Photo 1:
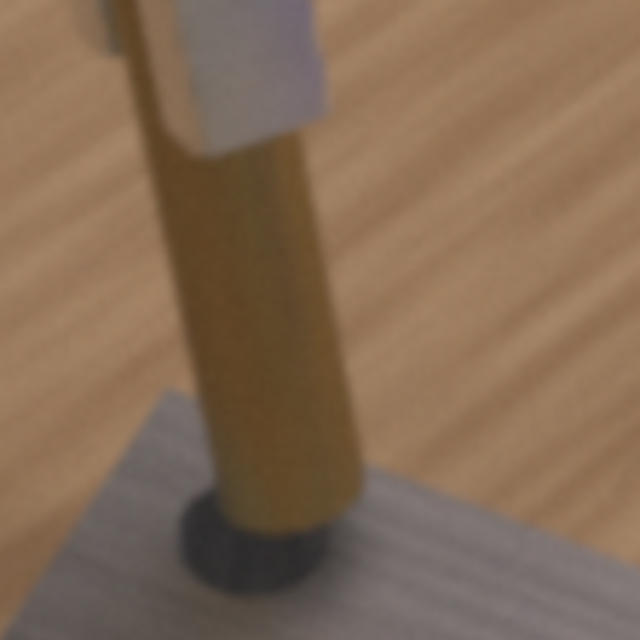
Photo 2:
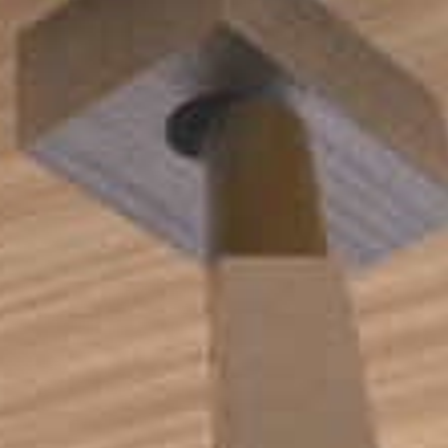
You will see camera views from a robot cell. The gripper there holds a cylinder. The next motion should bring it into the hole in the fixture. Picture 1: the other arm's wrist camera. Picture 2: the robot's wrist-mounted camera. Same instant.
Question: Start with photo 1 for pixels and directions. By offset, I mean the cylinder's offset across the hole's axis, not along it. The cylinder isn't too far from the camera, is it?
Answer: Yes, it is.
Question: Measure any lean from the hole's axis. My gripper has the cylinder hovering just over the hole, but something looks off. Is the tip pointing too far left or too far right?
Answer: Too far right.
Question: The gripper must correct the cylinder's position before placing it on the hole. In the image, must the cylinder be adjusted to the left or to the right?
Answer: To the left
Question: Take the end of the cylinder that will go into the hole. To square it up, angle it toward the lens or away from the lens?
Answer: Away from the lens
